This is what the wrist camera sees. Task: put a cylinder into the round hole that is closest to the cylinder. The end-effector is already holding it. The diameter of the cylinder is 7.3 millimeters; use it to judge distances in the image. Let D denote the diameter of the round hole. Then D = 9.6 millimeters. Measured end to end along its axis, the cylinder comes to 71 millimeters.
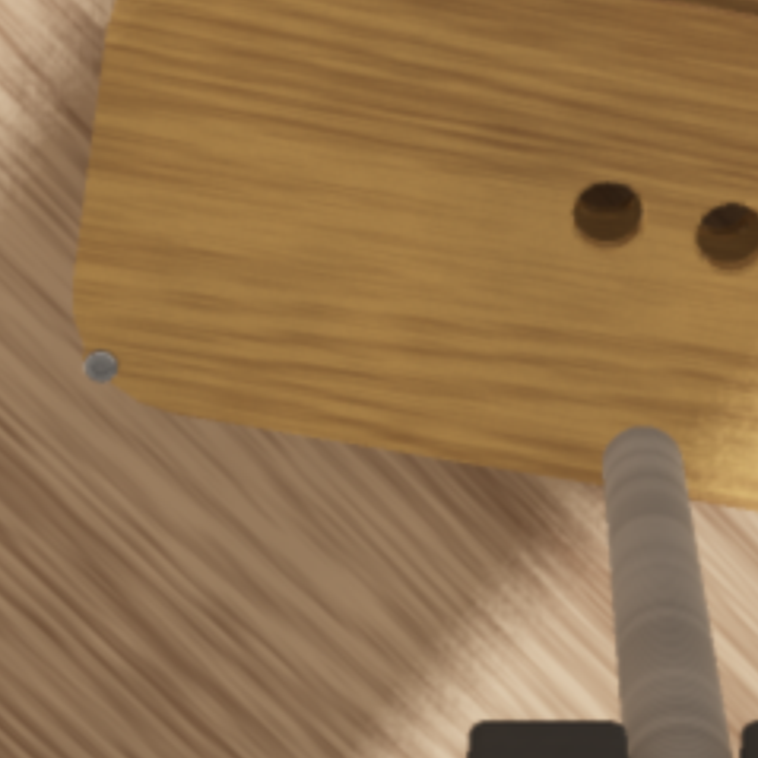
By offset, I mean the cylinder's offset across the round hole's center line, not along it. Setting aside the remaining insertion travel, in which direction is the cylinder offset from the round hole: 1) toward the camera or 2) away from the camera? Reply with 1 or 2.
1
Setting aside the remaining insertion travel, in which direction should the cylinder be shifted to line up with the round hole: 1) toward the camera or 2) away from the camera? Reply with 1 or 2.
2
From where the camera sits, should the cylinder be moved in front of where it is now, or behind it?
behind
